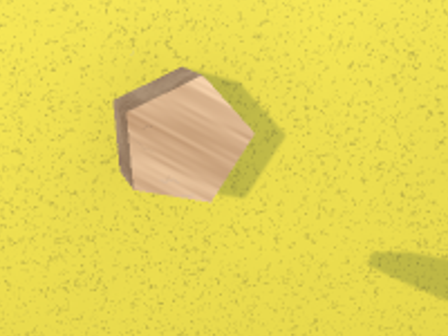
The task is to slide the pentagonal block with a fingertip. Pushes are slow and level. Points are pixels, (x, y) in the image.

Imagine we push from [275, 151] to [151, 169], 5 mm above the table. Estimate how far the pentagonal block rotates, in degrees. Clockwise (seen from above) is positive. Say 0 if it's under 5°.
46
